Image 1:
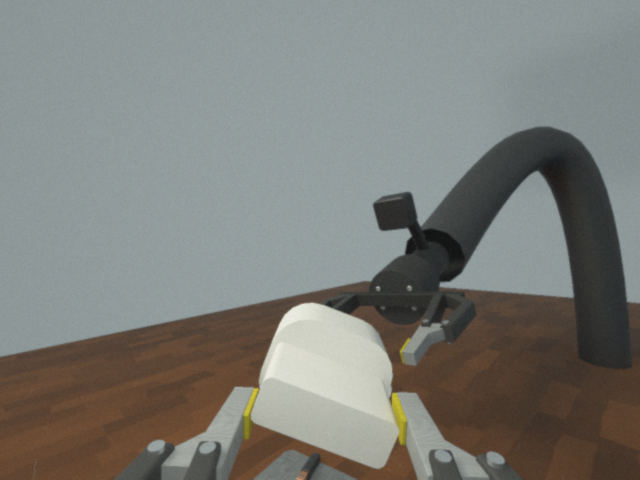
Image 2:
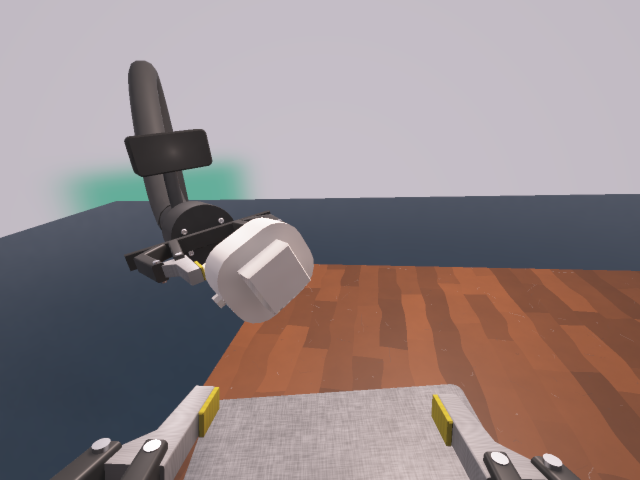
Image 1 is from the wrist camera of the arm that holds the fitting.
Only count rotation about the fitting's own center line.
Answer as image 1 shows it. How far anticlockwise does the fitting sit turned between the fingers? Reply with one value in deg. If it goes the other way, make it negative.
-20
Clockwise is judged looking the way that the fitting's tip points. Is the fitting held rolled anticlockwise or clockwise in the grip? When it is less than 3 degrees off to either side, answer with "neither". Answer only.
clockwise
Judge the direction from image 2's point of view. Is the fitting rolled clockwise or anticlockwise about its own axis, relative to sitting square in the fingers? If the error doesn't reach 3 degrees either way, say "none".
anticlockwise
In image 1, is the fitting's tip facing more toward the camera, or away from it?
away
